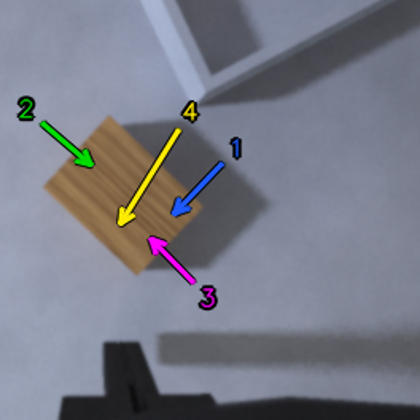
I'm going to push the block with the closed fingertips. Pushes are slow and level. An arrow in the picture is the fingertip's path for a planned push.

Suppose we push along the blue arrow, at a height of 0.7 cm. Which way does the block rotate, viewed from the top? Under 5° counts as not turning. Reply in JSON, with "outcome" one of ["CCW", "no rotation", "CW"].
{"outcome": "CW"}
